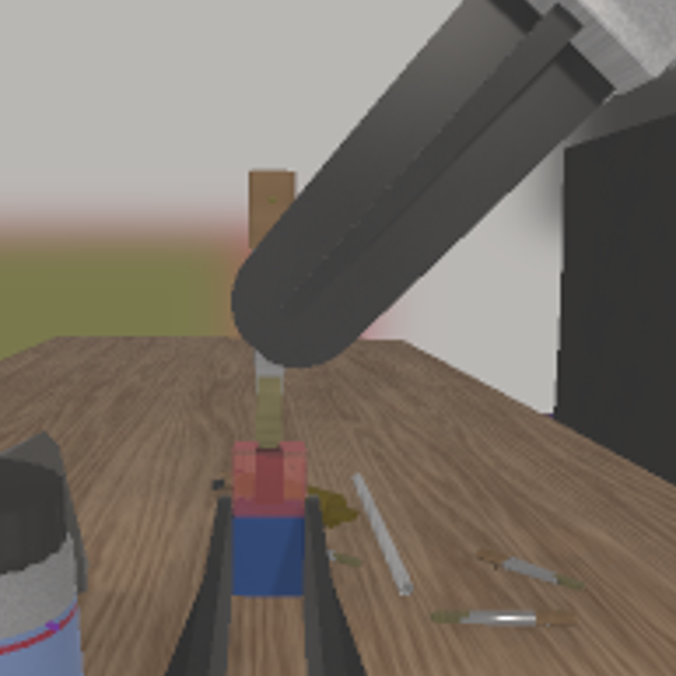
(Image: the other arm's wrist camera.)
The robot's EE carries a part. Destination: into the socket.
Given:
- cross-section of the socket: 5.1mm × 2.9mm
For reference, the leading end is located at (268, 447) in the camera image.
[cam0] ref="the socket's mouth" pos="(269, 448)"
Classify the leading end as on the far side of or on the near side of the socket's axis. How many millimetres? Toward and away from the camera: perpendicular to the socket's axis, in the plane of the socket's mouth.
Unclear from this view: probably between 7 mm to the near side and 4 mm to the far side. I'd look again from closer, or from another side.
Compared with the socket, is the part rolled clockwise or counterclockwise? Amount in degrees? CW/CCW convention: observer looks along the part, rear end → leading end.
Can't tell exactly from this view: probably between 43° clockwise and 23° counterclockwise. I'd look again from closer, or from another side.
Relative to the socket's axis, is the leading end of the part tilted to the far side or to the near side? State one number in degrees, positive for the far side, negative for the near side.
0
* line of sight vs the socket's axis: 76°
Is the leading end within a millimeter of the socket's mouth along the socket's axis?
yes
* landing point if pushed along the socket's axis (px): (268, 448)
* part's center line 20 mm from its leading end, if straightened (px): (270, 336)
